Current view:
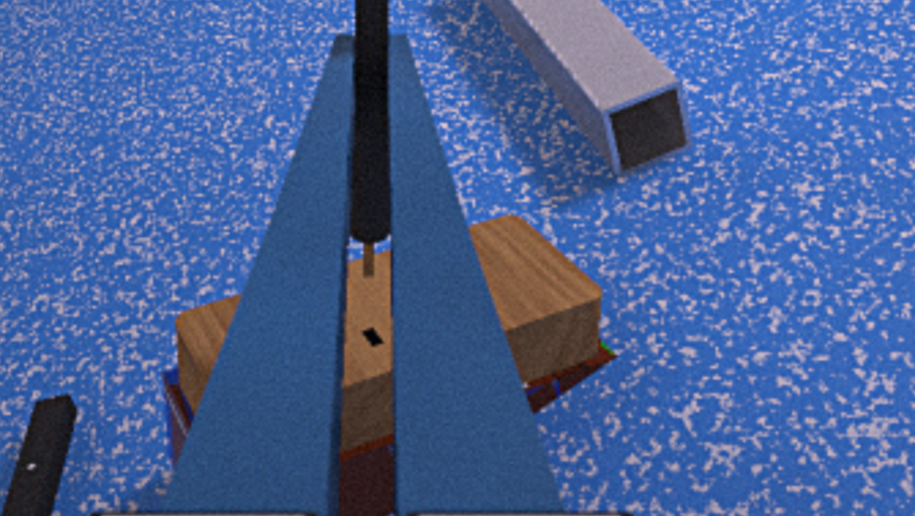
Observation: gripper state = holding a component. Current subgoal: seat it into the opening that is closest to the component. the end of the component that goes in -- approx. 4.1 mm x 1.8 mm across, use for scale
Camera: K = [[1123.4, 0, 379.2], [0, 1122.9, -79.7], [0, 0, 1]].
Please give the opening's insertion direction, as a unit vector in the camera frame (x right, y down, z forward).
[0.00, 0.95, 0.31]

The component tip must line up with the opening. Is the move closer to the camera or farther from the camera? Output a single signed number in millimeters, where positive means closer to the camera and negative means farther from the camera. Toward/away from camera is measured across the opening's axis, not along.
2.4

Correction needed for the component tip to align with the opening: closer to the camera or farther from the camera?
closer

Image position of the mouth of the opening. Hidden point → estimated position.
(372, 337)

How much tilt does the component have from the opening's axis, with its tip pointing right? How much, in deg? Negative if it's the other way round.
-1

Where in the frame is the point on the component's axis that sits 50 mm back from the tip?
(372, 18)

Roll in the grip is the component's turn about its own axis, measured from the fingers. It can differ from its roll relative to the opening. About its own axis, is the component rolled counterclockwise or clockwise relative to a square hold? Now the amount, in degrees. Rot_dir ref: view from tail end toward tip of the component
Hard to tell from this view: somewhere between 8° clockwise and 35° counterclockwise. A closer look or another angle would help.

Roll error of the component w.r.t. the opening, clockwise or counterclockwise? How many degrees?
Unclear from this view: probably between 59° clockwise and 16° clockwise. I'd look again from closer, or from another side.

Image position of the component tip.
(368, 270)

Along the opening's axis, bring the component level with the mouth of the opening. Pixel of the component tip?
(368, 328)

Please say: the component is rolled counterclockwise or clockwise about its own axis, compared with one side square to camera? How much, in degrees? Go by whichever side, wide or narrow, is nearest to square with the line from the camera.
Unclear from this view: somewhere between 12° clockwise and 31° counterclockwise. A closer look or another angle would help.

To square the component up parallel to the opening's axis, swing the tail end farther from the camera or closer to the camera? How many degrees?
farther, 3°

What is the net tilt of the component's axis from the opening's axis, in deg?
3°

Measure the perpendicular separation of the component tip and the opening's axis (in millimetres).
2.5 mm
